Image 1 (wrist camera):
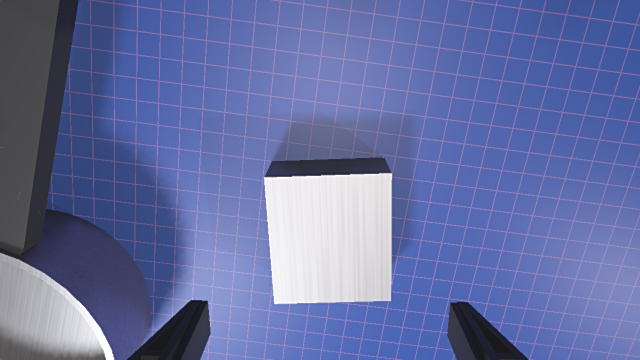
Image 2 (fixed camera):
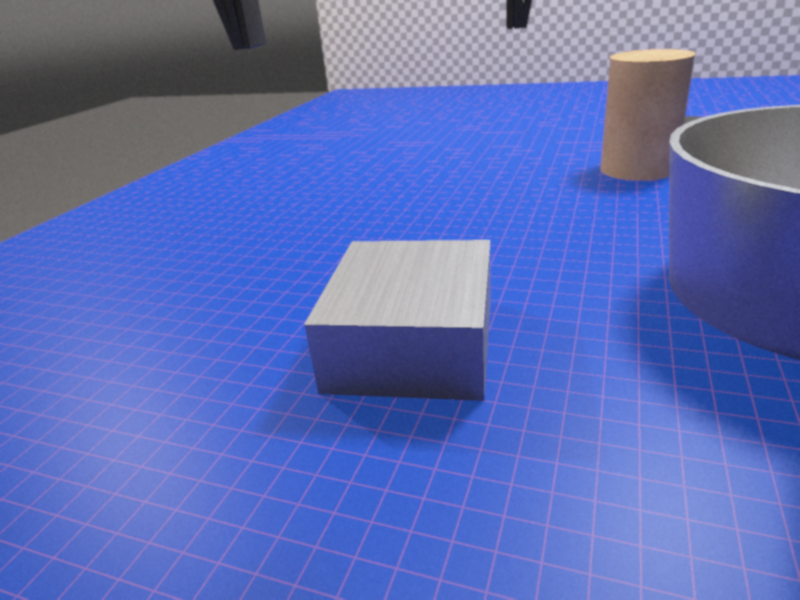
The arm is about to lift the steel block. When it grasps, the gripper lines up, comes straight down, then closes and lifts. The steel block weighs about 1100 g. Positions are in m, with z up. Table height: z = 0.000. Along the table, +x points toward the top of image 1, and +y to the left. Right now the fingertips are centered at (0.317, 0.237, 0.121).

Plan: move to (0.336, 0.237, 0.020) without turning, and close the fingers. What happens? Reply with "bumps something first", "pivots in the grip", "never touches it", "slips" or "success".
pivots in the grip
